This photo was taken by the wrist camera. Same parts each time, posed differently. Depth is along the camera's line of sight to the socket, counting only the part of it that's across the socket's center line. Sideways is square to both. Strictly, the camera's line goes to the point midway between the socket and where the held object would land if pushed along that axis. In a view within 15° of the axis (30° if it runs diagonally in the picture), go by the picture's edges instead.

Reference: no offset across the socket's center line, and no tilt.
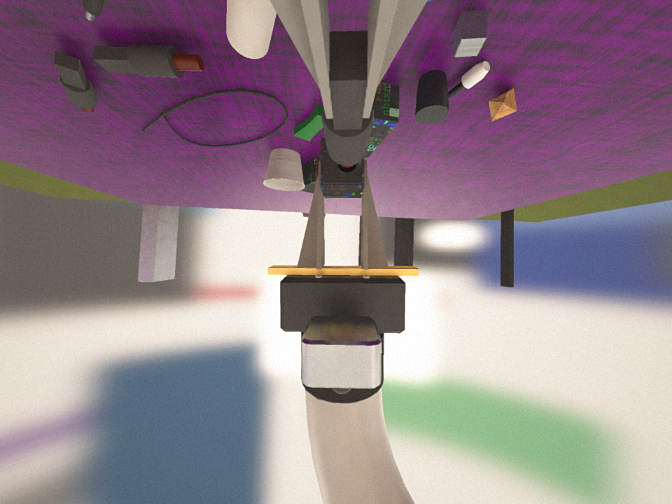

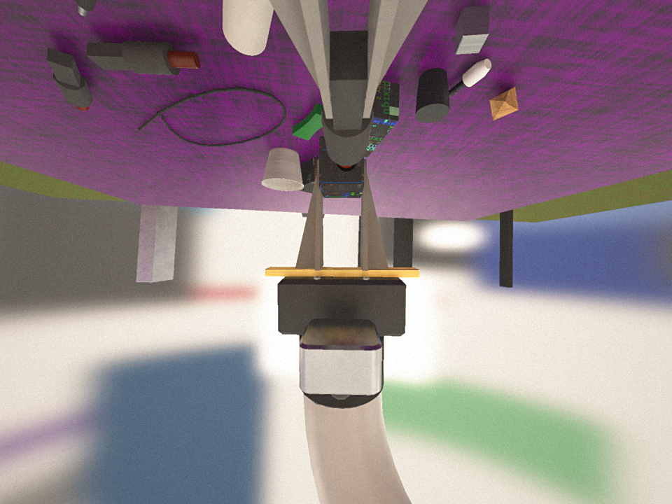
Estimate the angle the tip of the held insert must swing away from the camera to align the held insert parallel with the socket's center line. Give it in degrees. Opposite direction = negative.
+0.1

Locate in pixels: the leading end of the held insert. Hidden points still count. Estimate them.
[346, 159]

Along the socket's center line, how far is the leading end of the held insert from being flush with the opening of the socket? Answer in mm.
2.9 mm

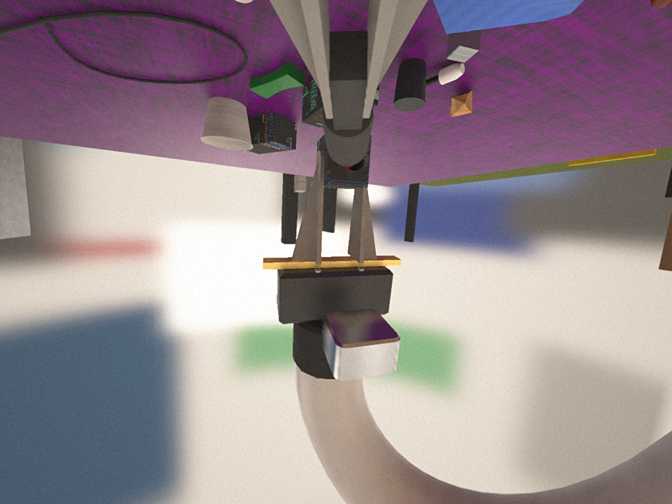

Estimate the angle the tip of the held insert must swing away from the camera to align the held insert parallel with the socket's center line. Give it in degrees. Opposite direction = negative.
-12.7

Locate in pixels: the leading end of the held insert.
[347, 159]

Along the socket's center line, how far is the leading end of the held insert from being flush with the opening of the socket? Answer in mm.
3.3 mm

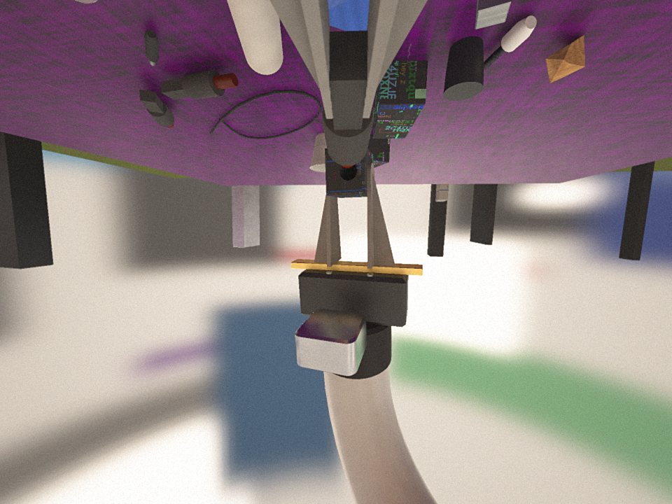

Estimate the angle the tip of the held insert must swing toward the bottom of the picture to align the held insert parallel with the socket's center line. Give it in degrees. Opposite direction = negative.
-8.3

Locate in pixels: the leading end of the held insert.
[347, 159]

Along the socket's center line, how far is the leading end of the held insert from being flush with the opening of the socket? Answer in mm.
16.5 mm

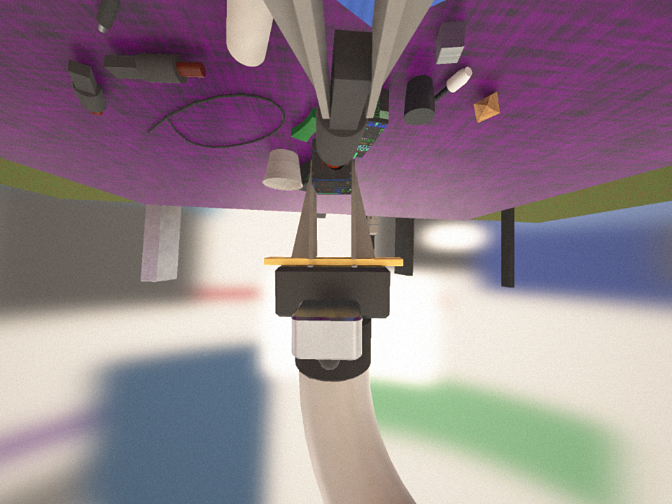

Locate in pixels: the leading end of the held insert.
[333, 159]

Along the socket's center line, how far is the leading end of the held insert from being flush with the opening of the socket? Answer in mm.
22.8 mm
